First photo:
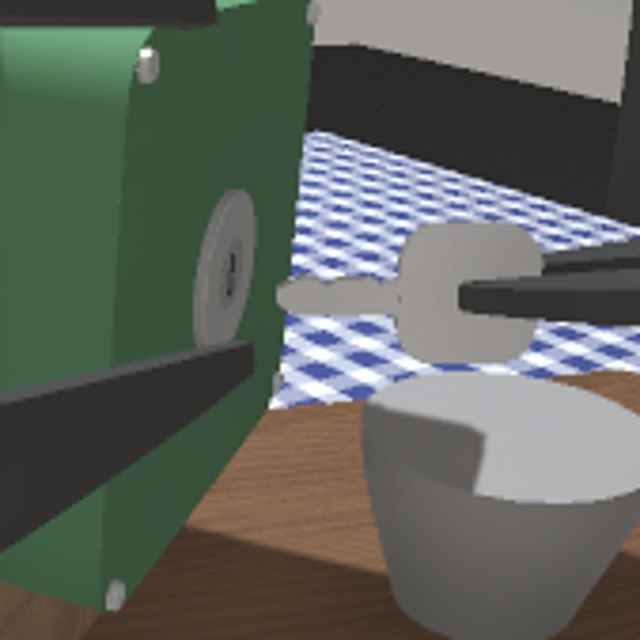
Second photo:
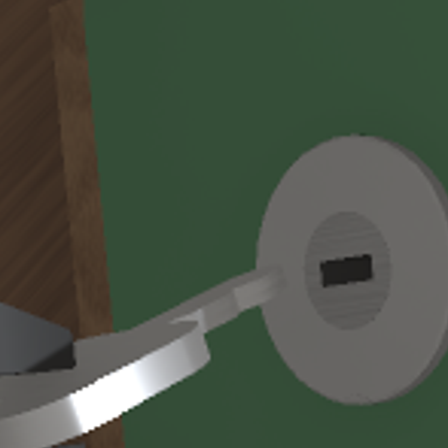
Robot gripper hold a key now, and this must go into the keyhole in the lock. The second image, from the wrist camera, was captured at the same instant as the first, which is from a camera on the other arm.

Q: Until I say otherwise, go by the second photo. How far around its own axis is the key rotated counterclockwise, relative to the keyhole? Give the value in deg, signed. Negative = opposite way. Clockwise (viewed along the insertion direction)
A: 0.9

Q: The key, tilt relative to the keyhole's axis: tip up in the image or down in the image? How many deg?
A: up, 17.3°

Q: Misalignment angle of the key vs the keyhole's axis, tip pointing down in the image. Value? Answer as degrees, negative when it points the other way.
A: -17.3

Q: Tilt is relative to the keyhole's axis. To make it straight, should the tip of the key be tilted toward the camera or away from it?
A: The tip should be tilted 5.5° toward the camera.

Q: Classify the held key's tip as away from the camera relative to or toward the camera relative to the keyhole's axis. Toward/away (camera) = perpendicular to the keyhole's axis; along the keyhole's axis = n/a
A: away
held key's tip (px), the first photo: (276, 293)
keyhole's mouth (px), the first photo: (231, 274)
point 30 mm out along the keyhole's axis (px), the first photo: (391, 300)
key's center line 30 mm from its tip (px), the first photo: (438, 294)
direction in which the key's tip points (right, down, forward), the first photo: [-1.00, -0.01, -0.02]
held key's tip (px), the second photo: (276, 275)
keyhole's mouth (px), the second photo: (346, 270)
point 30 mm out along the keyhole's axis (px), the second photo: (142, 279)
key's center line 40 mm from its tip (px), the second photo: (19, 409)
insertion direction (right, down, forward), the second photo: [0.81, -0.05, 0.59]
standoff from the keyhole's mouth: 8.8 mm
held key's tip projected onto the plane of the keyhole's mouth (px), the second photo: (332, 273)
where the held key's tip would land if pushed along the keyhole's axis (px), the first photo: (230, 285)

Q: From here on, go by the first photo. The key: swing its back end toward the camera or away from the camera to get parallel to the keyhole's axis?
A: toward

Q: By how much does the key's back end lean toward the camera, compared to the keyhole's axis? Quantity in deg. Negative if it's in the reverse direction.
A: -15.7
